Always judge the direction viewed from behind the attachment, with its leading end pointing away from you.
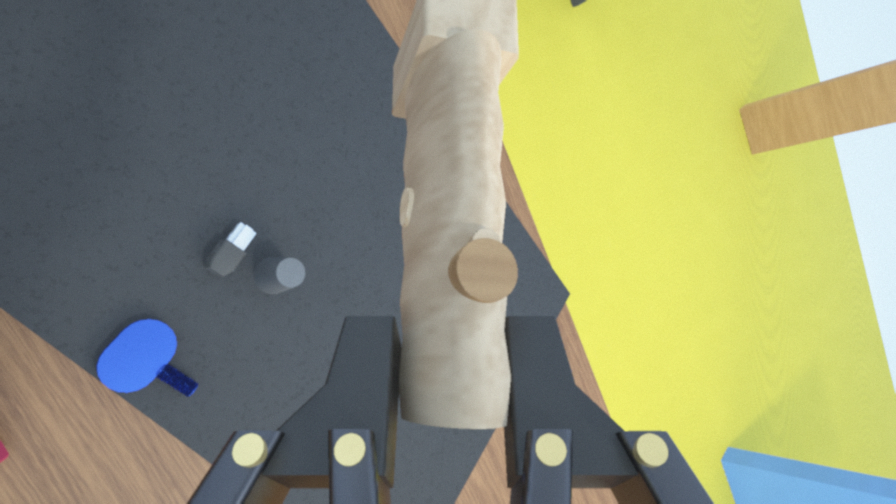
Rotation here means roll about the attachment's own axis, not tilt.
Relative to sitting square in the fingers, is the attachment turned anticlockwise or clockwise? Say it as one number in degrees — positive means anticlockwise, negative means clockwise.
-18
